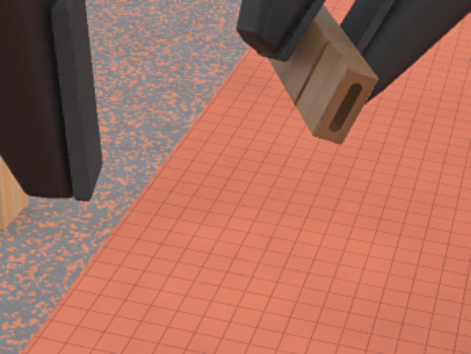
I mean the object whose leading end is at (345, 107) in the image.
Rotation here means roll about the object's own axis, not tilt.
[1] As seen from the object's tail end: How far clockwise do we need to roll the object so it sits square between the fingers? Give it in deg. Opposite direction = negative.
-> -19
